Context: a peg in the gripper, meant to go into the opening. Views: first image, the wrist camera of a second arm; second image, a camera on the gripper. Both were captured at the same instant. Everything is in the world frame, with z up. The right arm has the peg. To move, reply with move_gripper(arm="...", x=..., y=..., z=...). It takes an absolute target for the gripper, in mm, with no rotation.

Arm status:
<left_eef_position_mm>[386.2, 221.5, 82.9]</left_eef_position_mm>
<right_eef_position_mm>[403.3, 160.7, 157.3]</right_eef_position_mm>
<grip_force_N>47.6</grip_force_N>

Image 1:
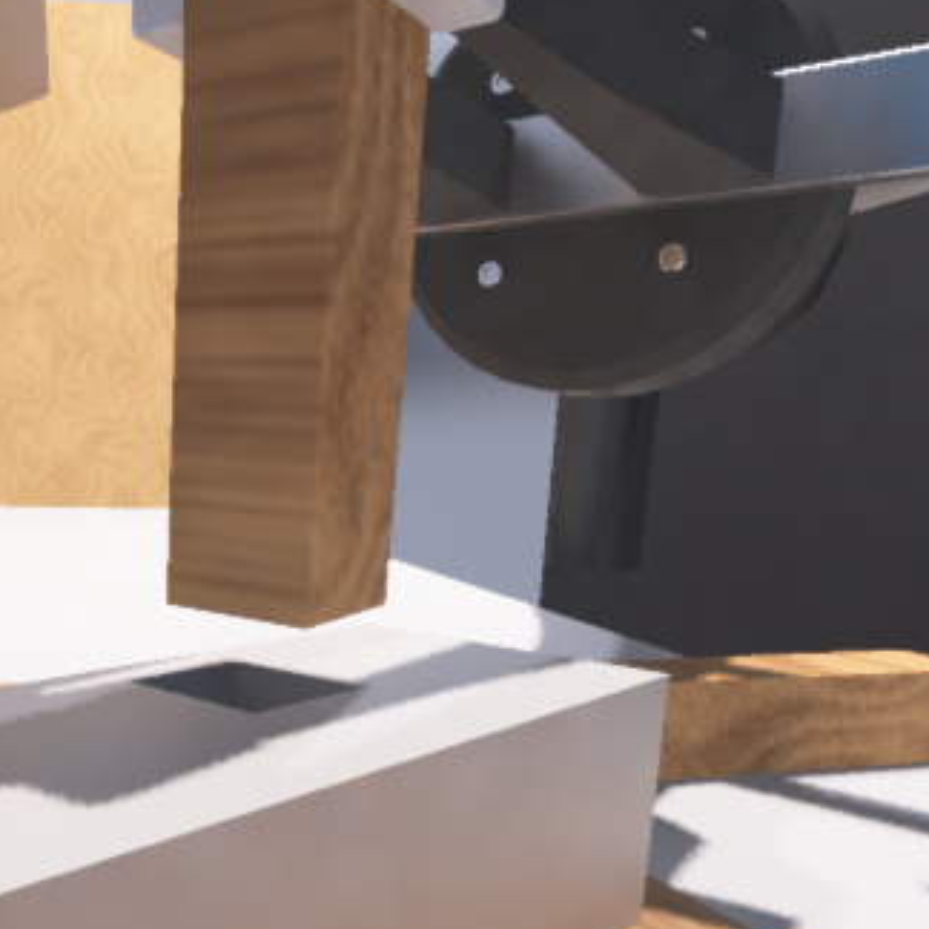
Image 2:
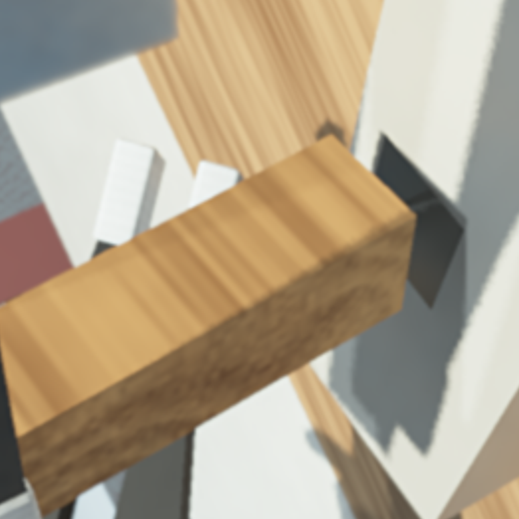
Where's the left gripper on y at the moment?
221.5 mm
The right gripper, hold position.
move_gripper(arm="right", x=403.3, y=160.7, z=157.3)
